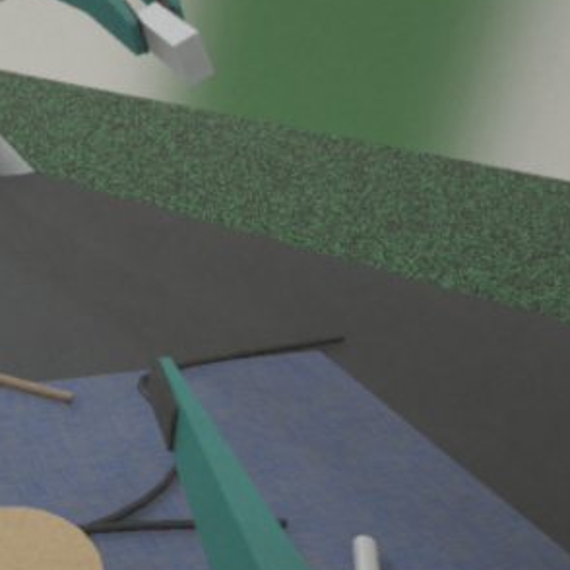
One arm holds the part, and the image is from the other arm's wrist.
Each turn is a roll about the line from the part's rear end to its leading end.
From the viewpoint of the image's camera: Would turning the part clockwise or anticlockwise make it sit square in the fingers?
clockwise
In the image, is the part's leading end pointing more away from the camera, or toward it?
toward
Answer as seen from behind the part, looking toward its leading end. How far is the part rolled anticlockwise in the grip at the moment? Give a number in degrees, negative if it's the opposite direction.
-8
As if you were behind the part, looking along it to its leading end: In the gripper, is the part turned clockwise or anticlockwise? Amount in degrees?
clockwise, 8 degrees
